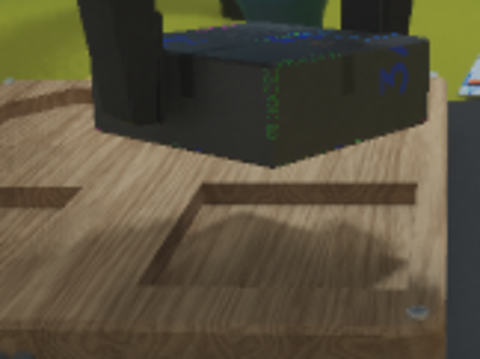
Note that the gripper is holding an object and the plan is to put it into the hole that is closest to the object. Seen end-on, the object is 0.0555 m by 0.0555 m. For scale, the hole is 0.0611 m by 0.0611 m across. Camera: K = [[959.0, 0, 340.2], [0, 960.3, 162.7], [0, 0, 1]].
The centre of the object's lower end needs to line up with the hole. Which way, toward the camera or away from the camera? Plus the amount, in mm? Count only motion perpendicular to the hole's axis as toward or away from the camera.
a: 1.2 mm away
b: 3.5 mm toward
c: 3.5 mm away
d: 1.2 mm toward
c
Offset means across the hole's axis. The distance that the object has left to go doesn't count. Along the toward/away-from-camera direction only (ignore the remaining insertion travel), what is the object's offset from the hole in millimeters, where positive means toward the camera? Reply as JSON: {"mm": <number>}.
{"mm": 3.5}
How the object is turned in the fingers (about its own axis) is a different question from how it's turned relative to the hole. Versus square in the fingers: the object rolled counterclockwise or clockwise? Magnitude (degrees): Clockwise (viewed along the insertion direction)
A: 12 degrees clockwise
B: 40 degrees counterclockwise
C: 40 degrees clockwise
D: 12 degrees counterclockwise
D
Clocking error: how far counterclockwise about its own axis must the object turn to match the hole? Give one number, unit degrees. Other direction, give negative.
32
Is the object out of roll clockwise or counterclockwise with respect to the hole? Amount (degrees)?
32 degrees clockwise
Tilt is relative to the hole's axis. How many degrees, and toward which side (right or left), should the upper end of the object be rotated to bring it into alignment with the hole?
3° to the left
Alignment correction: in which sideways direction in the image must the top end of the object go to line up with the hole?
Left
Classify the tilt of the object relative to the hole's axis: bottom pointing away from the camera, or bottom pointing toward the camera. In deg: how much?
6 degrees toward
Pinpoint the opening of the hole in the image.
[291, 229]
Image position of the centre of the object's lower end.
[264, 128]
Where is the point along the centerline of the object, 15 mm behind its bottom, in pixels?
[263, 64]
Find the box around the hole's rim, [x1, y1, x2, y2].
[135, 182, 417, 289]
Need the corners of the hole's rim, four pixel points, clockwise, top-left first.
[201, 183], [417, 182], [408, 289], [135, 285]
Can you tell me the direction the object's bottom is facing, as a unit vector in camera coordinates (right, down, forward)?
[0.00, 0.97, 0.25]
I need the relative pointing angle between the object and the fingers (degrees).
0
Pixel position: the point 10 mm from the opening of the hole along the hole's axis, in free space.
[288, 192]
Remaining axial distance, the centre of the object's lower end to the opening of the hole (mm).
28.1 mm
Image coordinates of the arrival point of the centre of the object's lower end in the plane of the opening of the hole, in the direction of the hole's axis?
[273, 236]
